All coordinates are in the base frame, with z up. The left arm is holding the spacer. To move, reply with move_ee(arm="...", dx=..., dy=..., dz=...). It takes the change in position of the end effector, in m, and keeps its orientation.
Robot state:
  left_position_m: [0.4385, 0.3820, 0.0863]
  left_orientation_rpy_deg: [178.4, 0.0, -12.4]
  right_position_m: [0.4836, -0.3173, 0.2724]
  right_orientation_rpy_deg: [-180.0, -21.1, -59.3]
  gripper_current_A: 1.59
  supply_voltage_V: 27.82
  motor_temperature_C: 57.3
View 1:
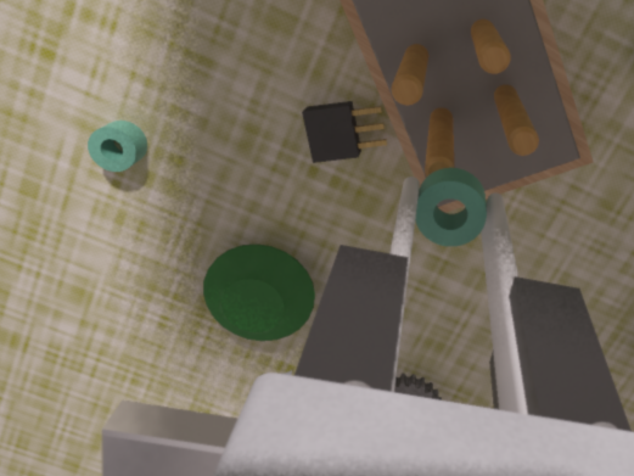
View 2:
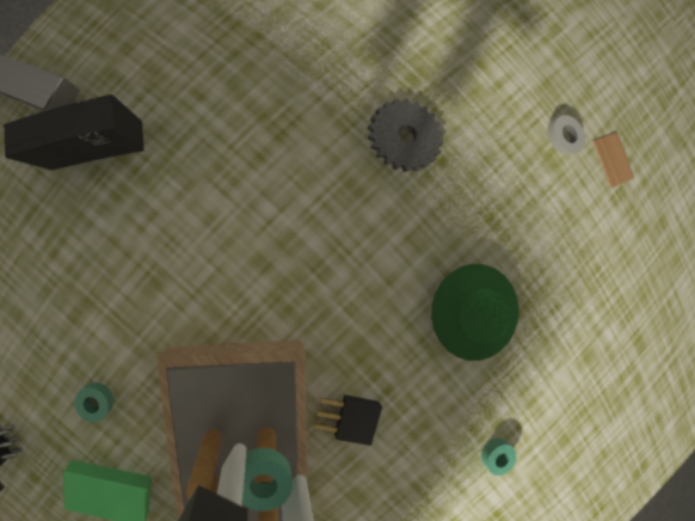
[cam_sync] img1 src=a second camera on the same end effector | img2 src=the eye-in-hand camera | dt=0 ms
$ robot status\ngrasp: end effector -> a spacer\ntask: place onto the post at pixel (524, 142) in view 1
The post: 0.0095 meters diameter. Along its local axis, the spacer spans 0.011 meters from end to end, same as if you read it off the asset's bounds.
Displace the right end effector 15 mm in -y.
move_ee(arm="right", dx=0.0000, dy=-0.0150, dz=0.0000)
